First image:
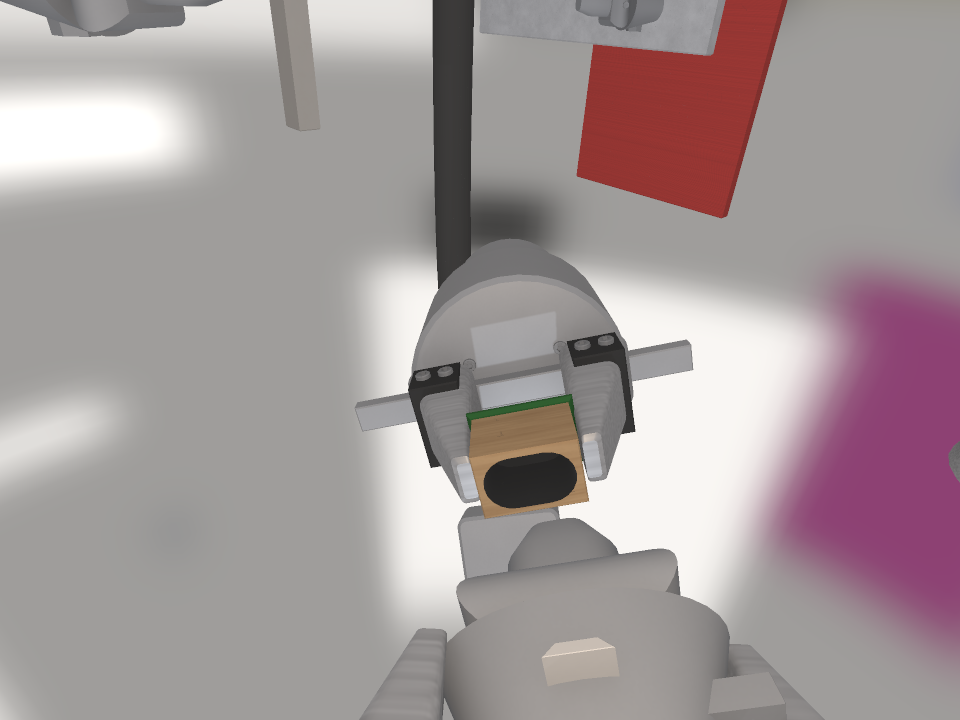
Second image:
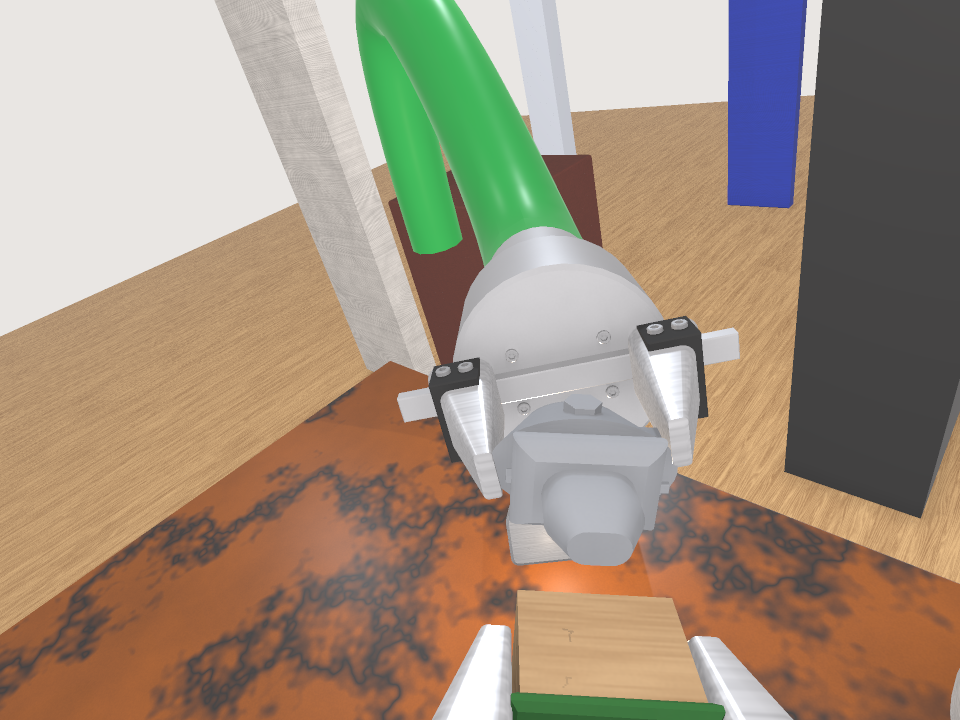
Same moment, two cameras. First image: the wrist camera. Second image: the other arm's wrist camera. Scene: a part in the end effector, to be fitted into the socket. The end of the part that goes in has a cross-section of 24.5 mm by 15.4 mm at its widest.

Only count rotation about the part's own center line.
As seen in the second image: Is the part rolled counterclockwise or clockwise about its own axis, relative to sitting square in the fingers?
clockwise
